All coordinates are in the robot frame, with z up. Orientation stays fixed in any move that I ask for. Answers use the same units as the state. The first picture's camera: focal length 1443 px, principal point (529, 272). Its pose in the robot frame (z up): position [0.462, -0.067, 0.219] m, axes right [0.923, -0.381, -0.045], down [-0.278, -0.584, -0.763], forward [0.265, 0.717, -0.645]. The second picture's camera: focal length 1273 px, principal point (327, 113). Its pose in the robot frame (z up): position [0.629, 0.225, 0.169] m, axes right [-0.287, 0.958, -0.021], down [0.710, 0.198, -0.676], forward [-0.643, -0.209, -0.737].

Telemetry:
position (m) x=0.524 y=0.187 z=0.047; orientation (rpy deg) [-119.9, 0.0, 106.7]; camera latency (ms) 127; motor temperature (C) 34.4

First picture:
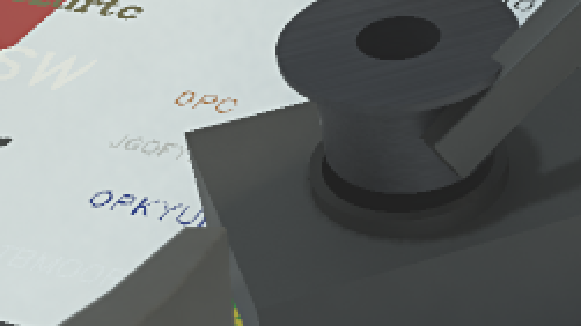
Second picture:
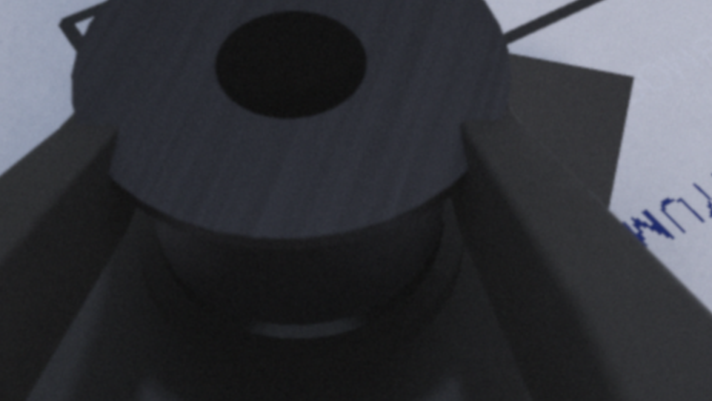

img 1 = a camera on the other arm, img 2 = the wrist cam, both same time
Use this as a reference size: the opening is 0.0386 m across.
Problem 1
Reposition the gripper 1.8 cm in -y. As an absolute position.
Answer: x=0.524 y=0.169 z=0.047

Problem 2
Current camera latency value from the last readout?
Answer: 127 ms

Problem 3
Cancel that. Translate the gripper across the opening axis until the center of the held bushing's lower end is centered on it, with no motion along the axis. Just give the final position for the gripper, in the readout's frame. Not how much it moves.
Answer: x=0.523 y=0.187 z=0.047
